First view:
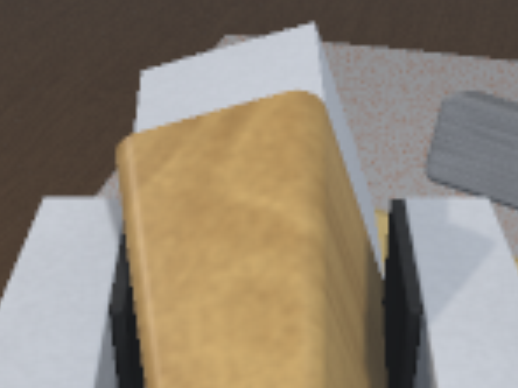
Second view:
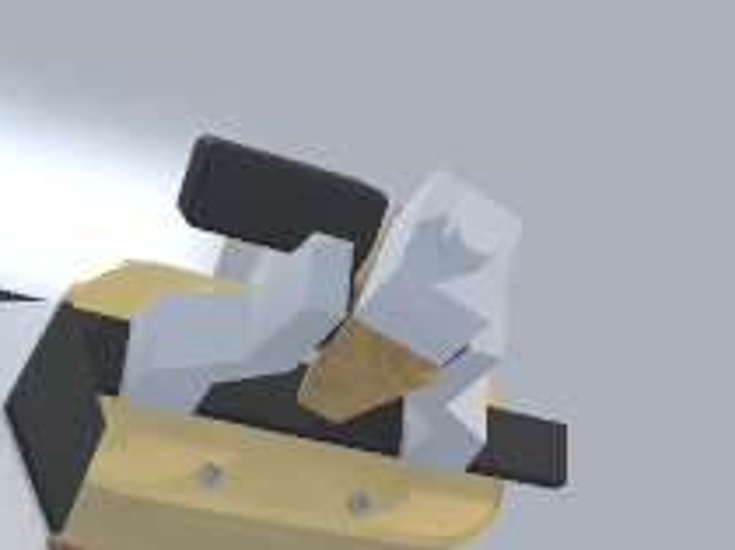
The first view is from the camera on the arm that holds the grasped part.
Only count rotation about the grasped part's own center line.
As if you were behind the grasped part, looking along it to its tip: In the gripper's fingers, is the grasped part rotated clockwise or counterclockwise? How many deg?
counterclockwise, 17°

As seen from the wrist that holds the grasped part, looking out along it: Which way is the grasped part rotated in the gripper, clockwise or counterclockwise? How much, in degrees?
counterclockwise, 17°

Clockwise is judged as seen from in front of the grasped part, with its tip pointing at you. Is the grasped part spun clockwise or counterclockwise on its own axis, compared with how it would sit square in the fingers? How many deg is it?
clockwise, 17°
